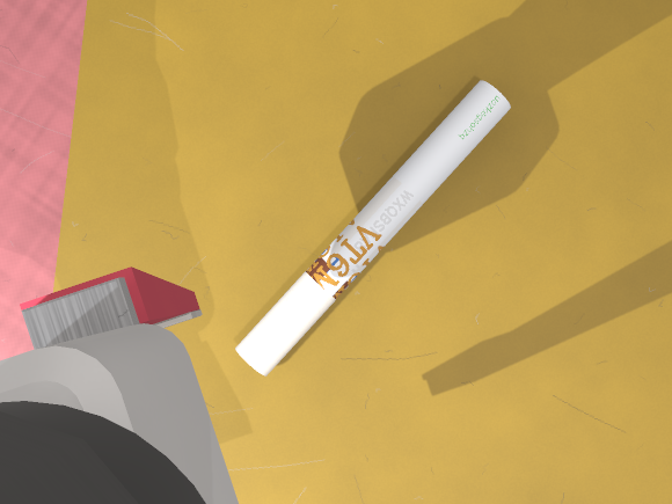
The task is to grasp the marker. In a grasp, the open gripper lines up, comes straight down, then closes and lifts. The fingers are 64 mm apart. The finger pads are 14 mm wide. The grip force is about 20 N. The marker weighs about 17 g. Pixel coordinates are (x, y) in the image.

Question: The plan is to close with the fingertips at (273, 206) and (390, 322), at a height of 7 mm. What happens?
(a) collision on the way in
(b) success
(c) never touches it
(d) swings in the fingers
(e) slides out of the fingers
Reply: b
